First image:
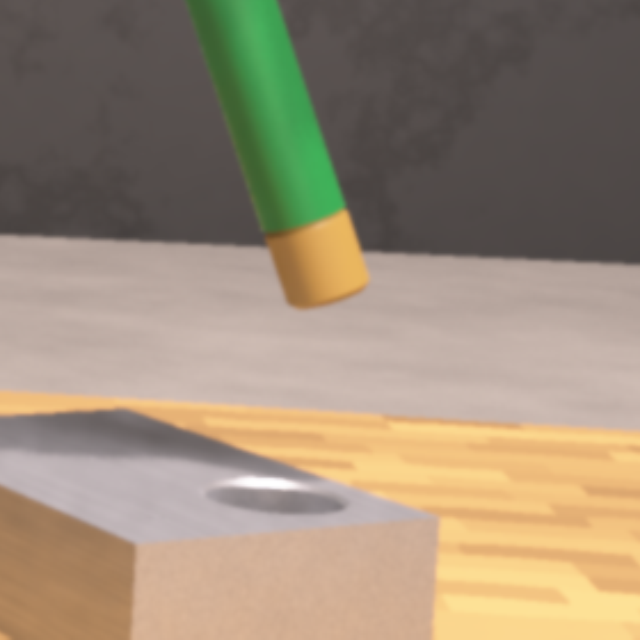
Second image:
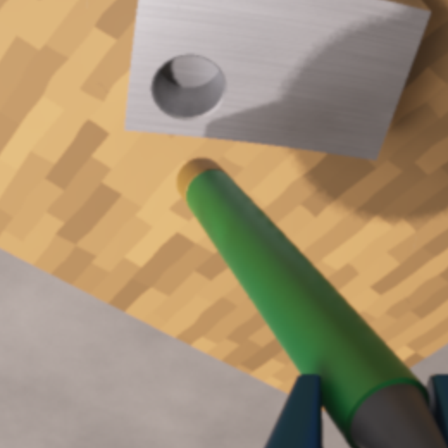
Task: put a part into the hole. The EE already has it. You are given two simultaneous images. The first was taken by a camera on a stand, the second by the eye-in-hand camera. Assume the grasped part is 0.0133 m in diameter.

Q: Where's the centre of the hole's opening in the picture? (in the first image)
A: (274, 496)
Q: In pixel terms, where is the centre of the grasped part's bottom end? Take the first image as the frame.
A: (330, 297)
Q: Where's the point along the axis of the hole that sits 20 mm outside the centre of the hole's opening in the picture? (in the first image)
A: (281, 367)
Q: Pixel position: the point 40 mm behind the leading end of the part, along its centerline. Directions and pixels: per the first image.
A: (249, 55)
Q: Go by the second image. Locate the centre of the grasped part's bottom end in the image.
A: (199, 179)
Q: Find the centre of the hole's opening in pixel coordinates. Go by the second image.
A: (188, 88)
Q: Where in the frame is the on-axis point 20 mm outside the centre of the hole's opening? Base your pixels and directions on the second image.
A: (188, 121)
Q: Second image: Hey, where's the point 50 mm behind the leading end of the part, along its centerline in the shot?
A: (256, 250)
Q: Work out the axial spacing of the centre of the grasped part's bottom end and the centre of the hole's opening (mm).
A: 29.7 mm
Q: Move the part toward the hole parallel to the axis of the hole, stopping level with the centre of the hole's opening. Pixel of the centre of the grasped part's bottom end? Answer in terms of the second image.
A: (198, 125)
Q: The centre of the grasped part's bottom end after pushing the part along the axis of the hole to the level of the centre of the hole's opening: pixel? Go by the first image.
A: (318, 484)
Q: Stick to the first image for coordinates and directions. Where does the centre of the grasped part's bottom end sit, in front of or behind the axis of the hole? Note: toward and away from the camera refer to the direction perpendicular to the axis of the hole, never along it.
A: Behind
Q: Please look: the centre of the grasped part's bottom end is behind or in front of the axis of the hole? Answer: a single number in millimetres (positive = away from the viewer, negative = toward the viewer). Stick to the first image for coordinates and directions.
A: 11.6
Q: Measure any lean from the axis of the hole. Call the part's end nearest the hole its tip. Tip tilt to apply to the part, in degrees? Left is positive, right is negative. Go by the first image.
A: +21°
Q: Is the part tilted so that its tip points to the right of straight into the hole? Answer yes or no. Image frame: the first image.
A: yes
